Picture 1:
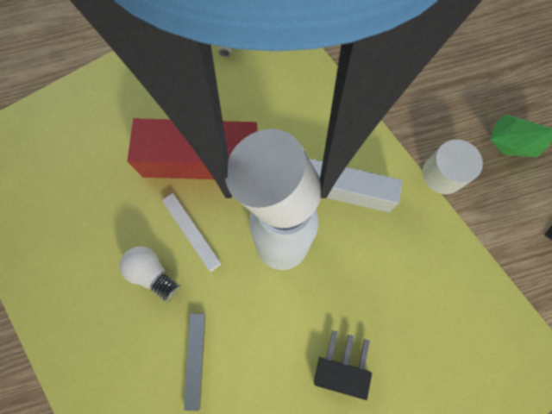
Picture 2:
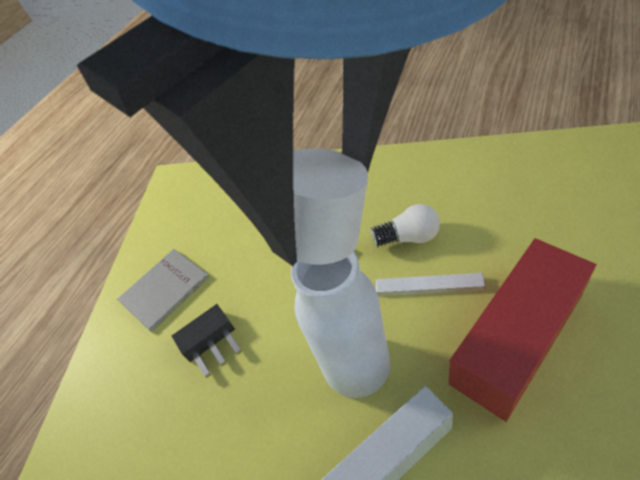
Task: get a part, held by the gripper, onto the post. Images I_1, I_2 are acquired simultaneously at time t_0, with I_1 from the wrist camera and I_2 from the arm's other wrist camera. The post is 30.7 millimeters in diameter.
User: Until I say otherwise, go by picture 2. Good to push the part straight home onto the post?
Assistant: Not yet. Tilt the part's tail end 17° to the left and 8° toward the viewer, pivoting on its bottom. Shift the part 1 mm to the left and 1 mm away from the viewer. Then guide it straight on.
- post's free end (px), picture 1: [284, 207]
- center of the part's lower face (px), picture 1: [285, 192]
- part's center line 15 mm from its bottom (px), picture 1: [275, 180]
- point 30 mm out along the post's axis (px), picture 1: [286, 190]
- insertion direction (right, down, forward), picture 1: [0.00, 0.27, 0.96]
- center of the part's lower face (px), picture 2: [315, 235]
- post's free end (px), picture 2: [324, 266]
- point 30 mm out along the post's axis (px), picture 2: [309, 223]
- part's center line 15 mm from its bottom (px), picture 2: [317, 205]
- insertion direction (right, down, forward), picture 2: [0.19, 0.61, 0.77]
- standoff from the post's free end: 23 mm
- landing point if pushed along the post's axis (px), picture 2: [325, 267]
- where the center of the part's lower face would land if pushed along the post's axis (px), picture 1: [284, 205]
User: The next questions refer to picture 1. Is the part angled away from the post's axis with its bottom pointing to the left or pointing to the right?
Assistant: right
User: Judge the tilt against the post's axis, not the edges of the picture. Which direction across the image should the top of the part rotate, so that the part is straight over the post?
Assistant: Right
